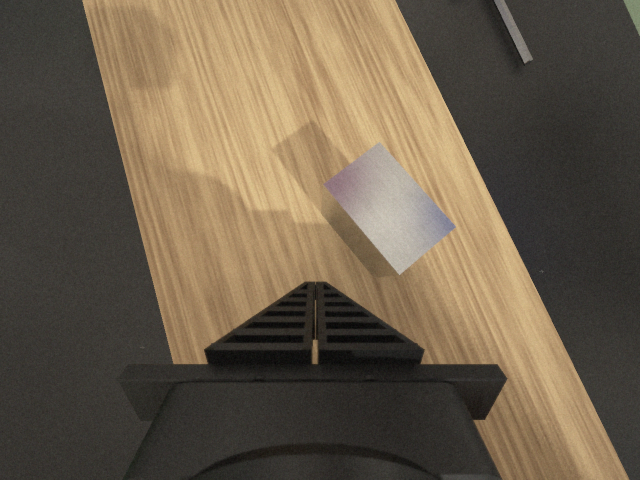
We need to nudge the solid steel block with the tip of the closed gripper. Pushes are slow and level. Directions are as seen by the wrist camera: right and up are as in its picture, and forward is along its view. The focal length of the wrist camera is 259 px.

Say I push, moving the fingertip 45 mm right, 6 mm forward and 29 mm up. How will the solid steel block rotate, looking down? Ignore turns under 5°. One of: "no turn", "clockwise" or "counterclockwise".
counterclockwise

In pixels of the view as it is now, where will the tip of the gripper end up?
[399, 235]

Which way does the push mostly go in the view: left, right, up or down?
right
